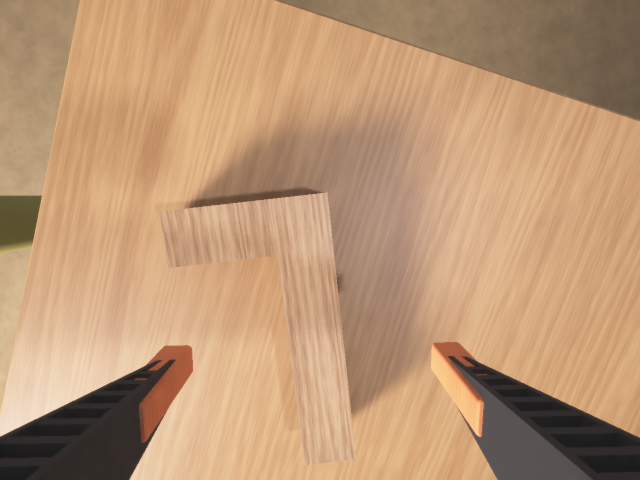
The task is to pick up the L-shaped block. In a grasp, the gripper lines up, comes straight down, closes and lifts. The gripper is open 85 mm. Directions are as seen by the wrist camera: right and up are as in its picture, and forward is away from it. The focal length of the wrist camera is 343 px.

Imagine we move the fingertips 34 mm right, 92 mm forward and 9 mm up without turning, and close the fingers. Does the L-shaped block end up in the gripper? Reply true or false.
false

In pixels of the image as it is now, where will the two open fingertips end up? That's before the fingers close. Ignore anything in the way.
(301, 292) and (437, 291)

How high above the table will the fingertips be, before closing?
7 mm

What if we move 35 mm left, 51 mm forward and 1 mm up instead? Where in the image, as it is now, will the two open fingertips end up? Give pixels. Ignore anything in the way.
(160, 322) and (329, 320)

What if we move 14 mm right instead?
(232, 359) and (470, 356)
